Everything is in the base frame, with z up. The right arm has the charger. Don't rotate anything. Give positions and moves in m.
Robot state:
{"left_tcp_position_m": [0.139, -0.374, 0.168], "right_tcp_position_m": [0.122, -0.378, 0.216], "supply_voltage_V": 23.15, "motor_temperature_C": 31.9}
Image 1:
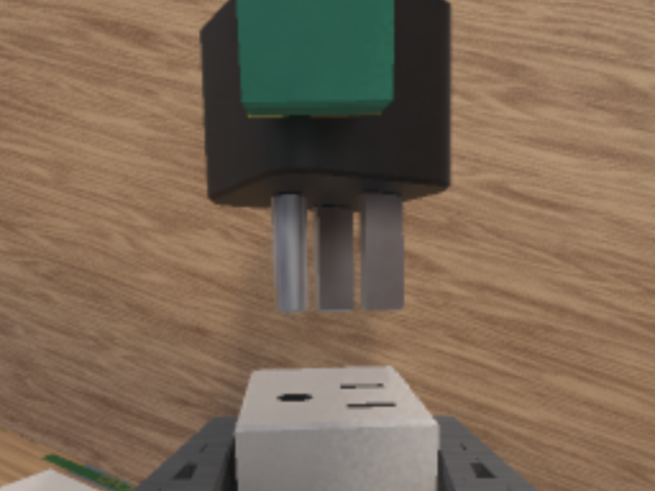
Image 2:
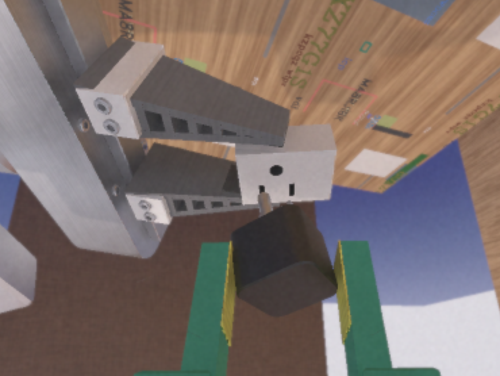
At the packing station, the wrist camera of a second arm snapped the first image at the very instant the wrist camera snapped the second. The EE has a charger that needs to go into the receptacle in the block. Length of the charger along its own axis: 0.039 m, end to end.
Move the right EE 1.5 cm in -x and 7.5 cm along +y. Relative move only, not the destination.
[-0.015, 0.075, 0.000]
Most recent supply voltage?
23.15 V
